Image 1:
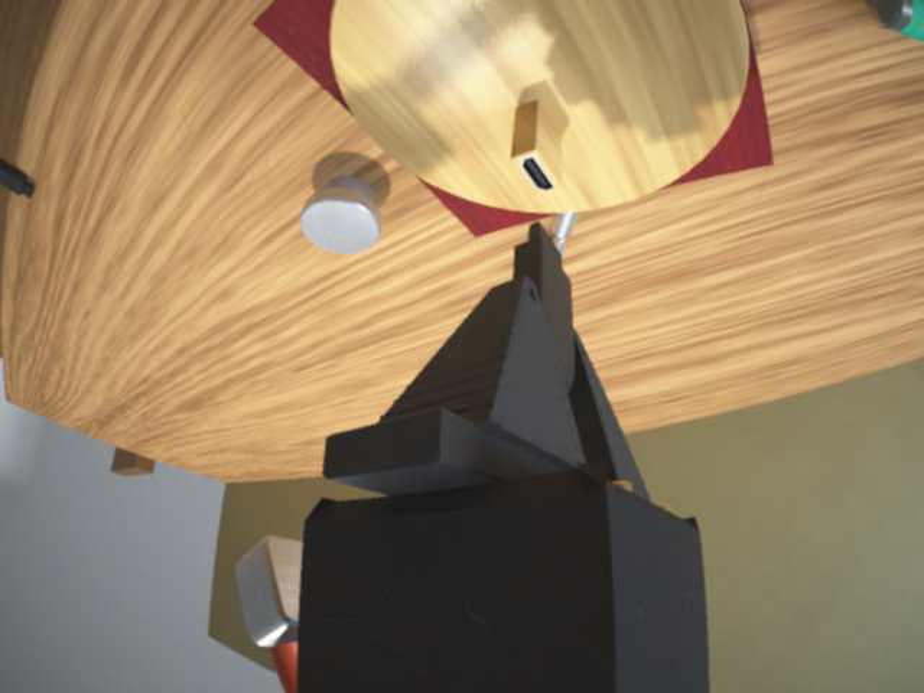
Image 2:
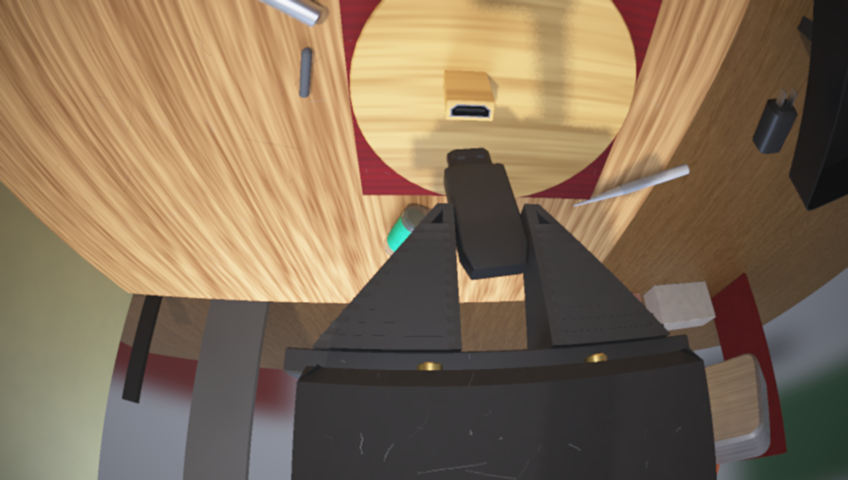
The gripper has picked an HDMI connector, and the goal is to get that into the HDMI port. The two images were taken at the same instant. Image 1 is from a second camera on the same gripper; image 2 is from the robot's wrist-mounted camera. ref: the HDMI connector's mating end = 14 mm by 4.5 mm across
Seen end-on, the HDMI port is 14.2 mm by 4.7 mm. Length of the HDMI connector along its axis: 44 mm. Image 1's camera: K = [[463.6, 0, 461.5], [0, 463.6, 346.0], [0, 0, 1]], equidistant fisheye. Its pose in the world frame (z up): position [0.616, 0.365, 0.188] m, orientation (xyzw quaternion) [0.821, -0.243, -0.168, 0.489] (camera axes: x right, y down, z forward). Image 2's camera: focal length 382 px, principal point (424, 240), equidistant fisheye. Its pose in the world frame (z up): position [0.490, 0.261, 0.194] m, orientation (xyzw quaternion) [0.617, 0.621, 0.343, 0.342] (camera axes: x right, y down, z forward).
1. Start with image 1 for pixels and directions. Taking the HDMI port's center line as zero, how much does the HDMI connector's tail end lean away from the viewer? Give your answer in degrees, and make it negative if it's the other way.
-10

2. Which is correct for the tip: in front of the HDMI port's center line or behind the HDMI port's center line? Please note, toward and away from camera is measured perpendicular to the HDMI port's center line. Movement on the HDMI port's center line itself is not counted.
Behind
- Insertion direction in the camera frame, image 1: [0.13, -0.91, 0.40]
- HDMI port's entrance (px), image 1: (536, 174)
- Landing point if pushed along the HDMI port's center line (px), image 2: (462, 114)
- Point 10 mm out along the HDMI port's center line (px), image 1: (535, 198)
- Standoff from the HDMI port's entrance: 23.6 mm
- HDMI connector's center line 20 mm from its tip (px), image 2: (480, 200)
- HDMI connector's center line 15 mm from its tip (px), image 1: (543, 281)
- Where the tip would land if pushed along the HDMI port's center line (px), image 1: (546, 179)
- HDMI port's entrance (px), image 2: (470, 110)
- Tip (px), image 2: (467, 152)

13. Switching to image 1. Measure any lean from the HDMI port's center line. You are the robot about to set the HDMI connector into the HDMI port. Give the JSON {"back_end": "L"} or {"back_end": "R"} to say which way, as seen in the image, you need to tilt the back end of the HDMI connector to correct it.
{"back_end": "L"}
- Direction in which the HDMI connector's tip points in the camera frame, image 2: [-0.12, -0.84, 0.52]
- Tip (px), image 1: (543, 240)
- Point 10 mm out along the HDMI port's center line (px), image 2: (473, 125)
